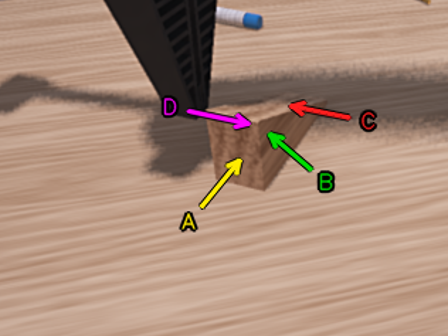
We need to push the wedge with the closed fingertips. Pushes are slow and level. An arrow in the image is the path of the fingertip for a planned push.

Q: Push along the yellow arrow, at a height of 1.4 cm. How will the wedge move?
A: It slides along with almost no turn.

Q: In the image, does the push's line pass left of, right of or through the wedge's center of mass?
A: Through it

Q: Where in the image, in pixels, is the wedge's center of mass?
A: (264, 129)

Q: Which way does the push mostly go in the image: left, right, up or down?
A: up
